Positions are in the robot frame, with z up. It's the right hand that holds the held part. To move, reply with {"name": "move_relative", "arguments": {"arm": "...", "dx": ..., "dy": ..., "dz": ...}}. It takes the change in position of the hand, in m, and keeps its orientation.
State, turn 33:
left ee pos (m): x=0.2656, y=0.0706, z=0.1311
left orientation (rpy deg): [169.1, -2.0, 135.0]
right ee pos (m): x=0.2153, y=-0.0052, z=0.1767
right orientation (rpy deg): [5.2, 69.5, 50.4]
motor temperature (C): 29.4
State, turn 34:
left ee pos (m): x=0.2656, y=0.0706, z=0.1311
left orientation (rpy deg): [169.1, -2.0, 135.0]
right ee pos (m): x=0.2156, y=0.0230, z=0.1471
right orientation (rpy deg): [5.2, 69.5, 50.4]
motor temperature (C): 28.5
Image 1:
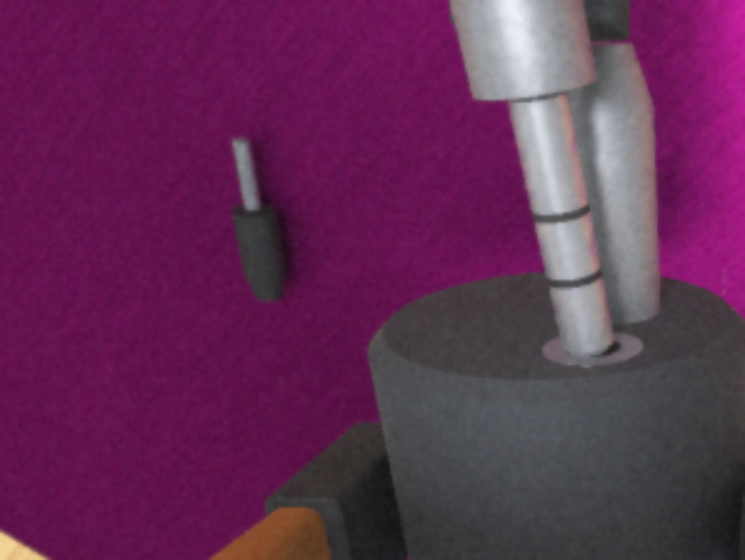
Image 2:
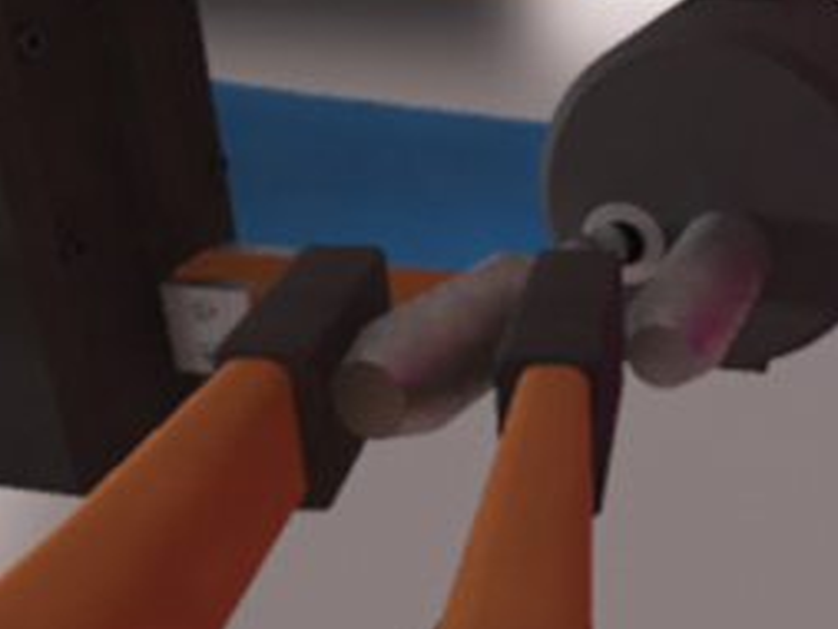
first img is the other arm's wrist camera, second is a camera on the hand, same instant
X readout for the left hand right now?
0.2656 m
